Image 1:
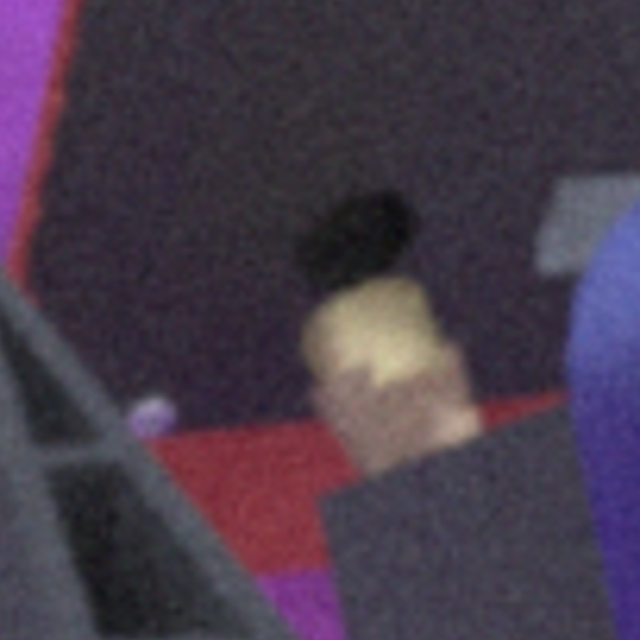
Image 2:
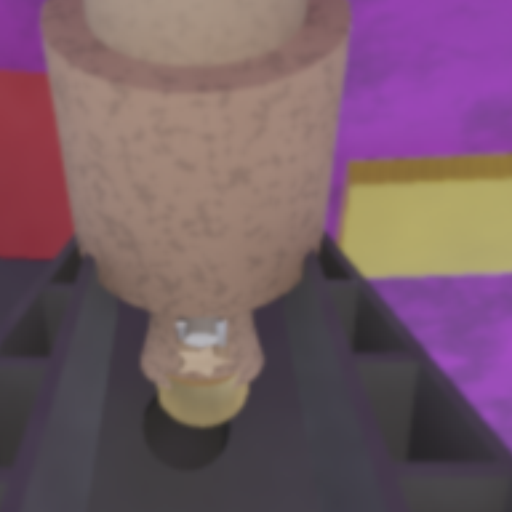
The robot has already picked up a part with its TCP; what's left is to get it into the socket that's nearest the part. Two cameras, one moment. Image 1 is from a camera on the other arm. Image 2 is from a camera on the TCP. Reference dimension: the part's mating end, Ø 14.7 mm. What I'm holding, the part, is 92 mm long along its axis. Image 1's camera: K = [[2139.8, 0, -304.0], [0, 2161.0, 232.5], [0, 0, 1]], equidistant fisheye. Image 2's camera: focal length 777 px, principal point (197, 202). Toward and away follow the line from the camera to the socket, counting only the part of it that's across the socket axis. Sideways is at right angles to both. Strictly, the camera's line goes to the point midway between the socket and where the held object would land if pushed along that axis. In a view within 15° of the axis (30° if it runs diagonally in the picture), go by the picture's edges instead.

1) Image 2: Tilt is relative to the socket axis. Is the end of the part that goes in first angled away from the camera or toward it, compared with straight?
toward
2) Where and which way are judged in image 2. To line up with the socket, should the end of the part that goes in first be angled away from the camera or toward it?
away
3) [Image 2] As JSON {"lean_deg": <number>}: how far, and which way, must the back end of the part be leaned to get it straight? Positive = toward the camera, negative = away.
{"lean_deg": 14.3}
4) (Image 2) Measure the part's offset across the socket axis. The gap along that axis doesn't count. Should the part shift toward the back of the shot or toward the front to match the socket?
Toward the front
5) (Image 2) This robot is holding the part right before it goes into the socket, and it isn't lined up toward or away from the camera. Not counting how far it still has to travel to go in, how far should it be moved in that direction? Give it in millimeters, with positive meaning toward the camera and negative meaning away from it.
+4.6 mm
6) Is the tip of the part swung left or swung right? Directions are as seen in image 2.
It's swung right.
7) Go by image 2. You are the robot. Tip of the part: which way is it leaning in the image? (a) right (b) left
a
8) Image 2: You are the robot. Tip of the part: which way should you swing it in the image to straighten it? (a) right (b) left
b
